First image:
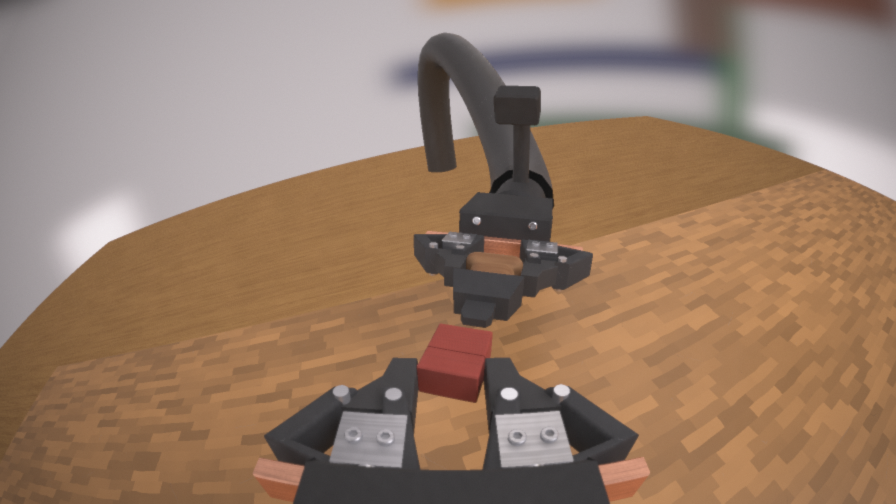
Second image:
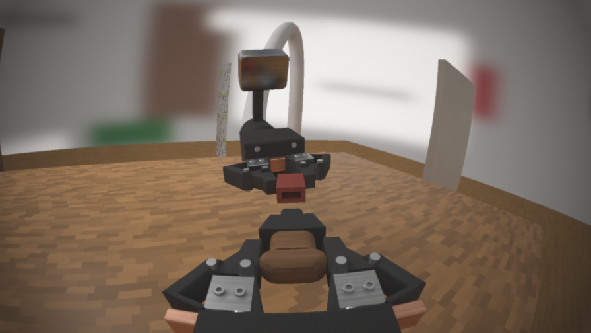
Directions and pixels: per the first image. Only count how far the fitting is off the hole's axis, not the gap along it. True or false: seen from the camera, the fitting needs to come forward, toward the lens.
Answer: True

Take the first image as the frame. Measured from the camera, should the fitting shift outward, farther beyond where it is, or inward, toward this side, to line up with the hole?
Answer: Inward
